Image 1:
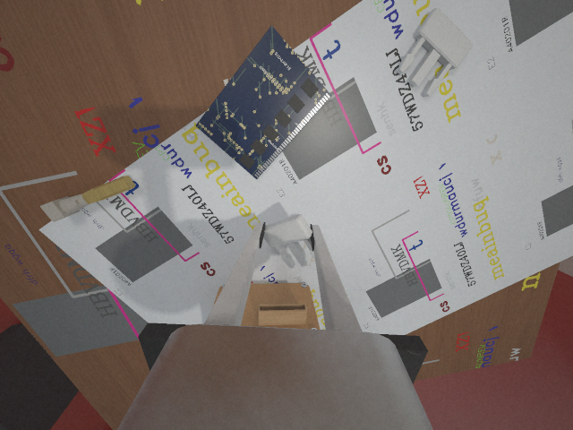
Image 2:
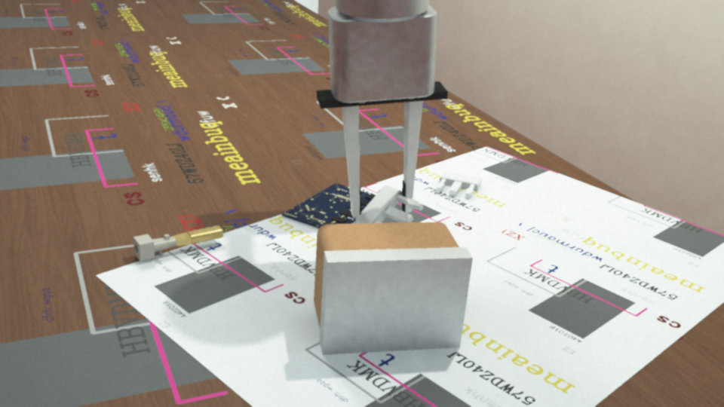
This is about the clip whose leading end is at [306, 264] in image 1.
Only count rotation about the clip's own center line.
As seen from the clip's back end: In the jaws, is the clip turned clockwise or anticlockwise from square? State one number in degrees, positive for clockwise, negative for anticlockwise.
29
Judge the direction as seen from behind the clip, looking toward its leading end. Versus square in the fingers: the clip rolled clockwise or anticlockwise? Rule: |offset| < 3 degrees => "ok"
Clockwise
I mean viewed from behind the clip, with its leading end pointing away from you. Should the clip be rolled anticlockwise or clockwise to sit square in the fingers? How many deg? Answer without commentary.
Anticlockwise, 29 degrees
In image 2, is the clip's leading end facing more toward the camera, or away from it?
Toward
